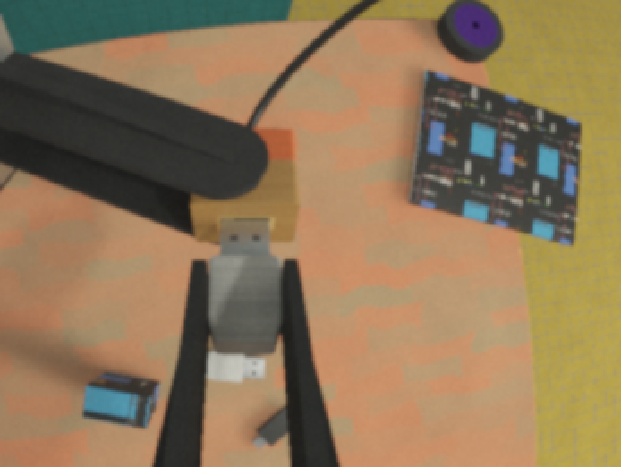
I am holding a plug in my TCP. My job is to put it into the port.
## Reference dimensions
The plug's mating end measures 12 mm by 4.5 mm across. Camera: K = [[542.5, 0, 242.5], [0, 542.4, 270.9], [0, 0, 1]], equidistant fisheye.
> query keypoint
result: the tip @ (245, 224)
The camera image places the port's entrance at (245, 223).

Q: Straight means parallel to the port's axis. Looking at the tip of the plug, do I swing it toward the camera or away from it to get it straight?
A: Toward
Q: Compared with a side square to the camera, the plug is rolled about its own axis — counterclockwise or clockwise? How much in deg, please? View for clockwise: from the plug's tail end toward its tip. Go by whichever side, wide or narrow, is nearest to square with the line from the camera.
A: 0 degrees
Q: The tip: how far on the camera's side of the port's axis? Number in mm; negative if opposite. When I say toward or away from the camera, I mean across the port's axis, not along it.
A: -0.1
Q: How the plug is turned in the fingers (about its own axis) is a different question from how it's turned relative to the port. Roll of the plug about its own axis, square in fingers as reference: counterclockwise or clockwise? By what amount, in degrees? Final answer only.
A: 0 degrees
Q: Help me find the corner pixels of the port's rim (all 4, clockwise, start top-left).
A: (220, 218), (270, 218), (269, 228), (220, 228)
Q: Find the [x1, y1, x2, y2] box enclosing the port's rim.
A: [220, 218, 270, 228]
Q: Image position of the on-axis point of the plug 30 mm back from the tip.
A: (244, 333)
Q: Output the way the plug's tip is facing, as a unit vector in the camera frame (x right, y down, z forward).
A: [0.00, -0.84, 0.55]
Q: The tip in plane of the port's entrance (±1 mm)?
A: yes
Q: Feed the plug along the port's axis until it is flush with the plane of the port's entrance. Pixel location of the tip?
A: (245, 223)
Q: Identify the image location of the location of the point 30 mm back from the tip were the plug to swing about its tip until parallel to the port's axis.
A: (245, 338)
